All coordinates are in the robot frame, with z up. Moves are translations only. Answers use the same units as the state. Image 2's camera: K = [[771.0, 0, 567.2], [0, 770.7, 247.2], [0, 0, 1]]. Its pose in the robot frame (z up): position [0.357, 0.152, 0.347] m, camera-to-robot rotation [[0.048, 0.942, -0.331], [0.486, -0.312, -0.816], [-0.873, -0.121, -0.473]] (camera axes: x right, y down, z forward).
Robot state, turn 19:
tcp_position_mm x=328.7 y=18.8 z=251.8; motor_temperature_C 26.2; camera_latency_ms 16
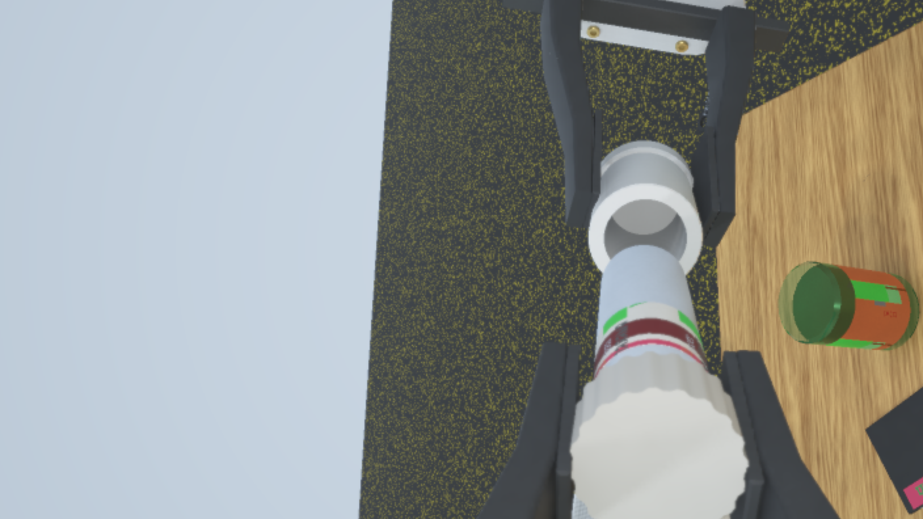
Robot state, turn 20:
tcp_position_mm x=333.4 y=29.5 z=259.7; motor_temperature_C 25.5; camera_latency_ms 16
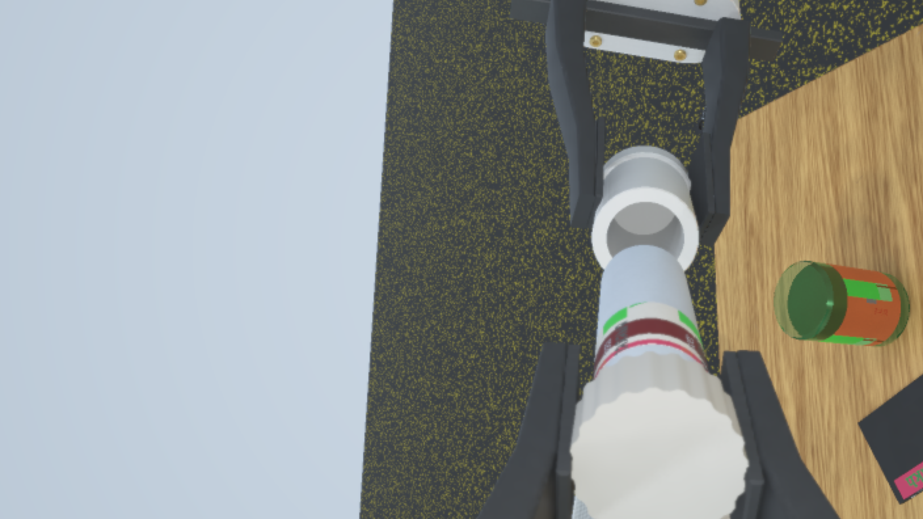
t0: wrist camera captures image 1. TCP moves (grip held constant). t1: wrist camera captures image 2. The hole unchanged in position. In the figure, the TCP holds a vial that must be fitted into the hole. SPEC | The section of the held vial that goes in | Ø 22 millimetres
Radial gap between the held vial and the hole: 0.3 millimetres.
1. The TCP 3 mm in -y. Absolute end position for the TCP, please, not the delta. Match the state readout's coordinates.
x=333.4 y=26.5 z=259.7

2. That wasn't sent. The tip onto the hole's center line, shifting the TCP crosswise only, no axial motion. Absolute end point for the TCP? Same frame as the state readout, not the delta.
x=330.4 y=32.1 z=260.2
